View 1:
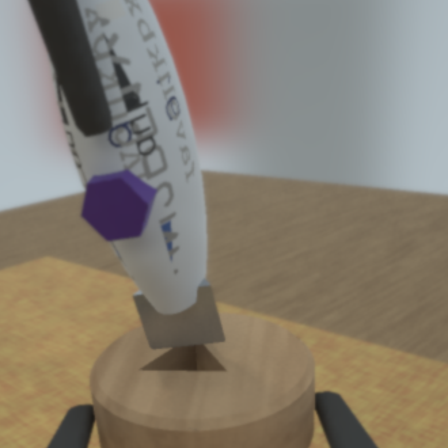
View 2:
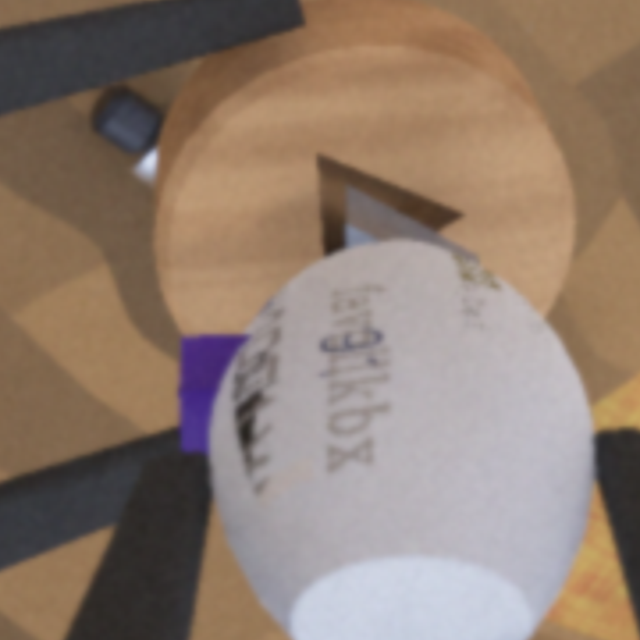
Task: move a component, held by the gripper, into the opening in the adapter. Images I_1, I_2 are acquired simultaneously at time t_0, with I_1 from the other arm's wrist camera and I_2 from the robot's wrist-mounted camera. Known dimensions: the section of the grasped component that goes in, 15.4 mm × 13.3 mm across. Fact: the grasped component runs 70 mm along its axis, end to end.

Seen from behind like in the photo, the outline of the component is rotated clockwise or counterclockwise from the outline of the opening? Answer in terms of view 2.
clockwise

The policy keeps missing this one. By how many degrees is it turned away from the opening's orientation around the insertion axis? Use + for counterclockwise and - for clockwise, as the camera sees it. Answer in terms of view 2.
-3°

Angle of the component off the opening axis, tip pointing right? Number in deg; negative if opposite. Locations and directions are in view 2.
4

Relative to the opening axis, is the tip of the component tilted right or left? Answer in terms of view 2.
right

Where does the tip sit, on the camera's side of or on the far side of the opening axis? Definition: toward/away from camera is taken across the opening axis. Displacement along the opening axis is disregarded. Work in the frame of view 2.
far side

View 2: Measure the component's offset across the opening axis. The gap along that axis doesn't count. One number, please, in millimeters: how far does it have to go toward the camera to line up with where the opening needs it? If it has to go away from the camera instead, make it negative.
+1.5 mm

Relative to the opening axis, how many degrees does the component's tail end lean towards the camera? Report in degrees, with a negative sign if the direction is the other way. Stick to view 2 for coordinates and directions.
10

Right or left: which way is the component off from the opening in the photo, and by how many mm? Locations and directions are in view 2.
Right, 1.4 mm

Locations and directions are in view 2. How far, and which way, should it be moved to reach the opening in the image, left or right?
1.4 mm left
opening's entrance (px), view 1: (186, 357)
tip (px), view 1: (192, 333)
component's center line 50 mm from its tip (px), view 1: (115, 76)
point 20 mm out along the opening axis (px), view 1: (178, 264)
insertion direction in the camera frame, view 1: [0.06, 0.88, 0.47]
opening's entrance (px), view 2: (370, 223)
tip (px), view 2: (391, 253)
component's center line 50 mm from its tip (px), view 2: (403, 479)
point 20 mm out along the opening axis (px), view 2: (393, 322)
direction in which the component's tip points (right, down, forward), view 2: [-0.02, -0.34, 0.94]
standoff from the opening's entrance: 4.6 mm
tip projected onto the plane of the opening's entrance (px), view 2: (386, 232)
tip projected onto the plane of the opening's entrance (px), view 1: (193, 353)

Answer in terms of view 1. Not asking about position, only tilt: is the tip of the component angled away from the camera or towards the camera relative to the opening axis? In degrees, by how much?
away, 4 degrees

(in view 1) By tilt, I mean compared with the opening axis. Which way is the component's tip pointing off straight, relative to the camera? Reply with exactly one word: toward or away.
away
